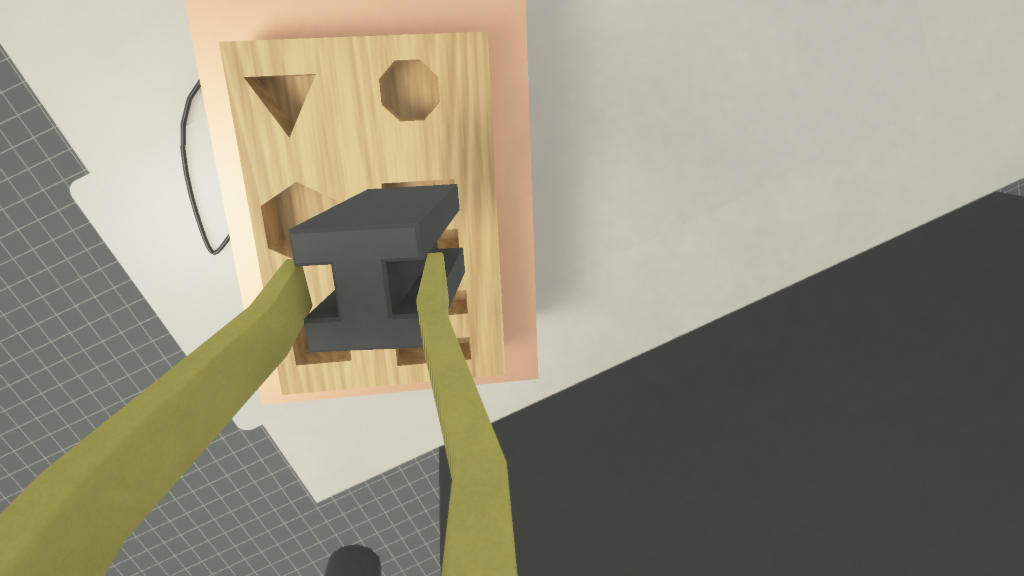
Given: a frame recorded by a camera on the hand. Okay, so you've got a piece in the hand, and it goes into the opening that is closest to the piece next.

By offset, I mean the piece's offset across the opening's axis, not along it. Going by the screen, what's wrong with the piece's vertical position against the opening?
It's high
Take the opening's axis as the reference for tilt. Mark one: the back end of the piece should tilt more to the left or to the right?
right
